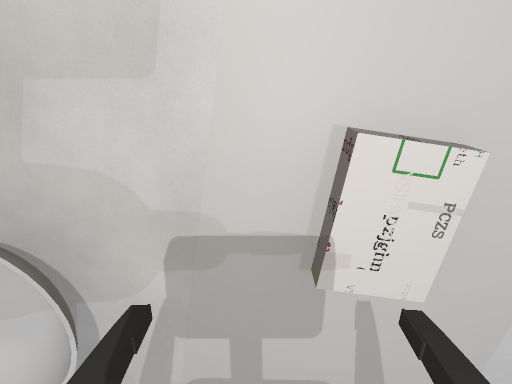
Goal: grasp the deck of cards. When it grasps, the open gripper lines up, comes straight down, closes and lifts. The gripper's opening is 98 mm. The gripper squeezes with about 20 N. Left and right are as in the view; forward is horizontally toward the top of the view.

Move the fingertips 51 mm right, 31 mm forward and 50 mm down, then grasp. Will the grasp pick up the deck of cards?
Yes

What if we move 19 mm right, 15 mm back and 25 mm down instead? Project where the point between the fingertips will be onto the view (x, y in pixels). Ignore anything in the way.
[311, 299]

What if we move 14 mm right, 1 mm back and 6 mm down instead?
[307, 305]
